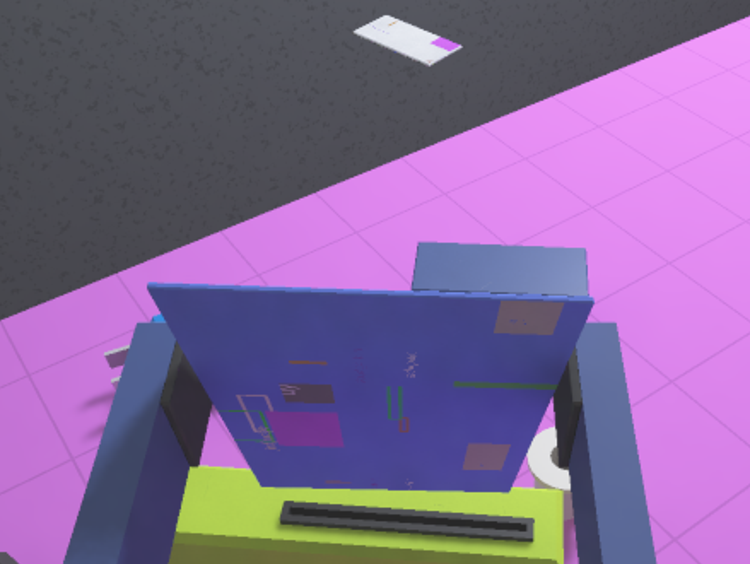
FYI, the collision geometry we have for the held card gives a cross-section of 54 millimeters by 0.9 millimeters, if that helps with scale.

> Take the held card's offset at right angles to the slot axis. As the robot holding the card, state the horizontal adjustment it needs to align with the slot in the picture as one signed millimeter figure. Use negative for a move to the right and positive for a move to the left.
-3.9 mm

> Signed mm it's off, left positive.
3.9 mm

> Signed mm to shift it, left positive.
-3.9 mm

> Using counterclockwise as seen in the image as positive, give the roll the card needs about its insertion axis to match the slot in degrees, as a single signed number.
-5

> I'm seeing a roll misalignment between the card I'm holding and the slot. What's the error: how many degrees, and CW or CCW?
5° CCW

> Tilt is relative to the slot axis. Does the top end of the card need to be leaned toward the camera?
No

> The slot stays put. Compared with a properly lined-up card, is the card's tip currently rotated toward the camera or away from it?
The tip is rotated 19° away from the camera.

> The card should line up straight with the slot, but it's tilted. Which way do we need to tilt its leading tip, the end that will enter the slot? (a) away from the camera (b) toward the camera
b
